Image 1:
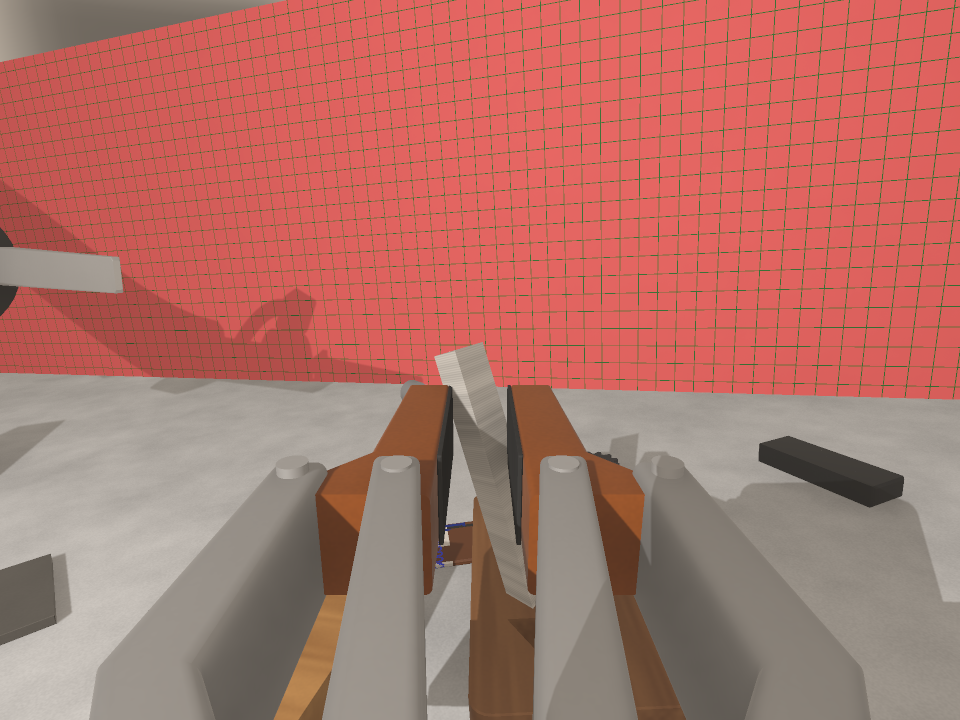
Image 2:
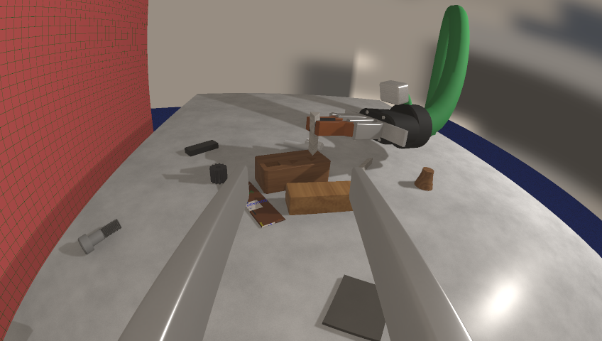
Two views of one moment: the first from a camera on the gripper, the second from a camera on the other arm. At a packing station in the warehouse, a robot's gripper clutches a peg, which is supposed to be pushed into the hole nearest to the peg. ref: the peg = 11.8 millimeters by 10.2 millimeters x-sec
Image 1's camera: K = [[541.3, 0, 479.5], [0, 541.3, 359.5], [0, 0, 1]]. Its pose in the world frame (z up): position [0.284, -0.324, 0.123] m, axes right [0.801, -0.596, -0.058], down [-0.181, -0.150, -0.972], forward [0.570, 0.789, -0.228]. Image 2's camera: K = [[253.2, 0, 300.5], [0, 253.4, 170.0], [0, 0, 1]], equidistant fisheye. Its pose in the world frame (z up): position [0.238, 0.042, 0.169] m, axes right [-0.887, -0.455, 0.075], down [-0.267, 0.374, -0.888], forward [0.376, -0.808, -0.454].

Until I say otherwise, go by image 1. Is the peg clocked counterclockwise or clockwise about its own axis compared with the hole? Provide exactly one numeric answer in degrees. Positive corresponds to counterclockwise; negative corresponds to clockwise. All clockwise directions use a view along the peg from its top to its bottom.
0
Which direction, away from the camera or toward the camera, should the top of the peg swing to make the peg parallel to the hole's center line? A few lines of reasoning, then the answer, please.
If it were straight, the peg would be seen about 53° from end-on
It's seen about 63° from end-on
Its top leans 63 - 53 = 10° away from the camera, so its bottom points toward the camera
So: toward
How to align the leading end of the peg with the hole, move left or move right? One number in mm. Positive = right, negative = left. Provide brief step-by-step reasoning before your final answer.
Bottom at (530, 593), hole at (537, 629)
Gap along the axis ≈ 9.9 mm
Pushed straight in, it lands at (532, 630)
Its miss has a component of 5.0 px left
Scale that way ≈ 4.28 px/mm
Offset = 5.0 / 4.28 = 1.2 mm
So: 1.2
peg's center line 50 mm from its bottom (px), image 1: (468, 386)
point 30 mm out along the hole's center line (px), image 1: (532, 513)
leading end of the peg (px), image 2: (312, 152)
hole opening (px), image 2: (311, 158)
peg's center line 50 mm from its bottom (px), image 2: (314, 119)
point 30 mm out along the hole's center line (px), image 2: (313, 137)
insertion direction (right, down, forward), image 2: [-0.07, 0.89, 0.45]
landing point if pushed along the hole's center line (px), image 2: (312, 159)
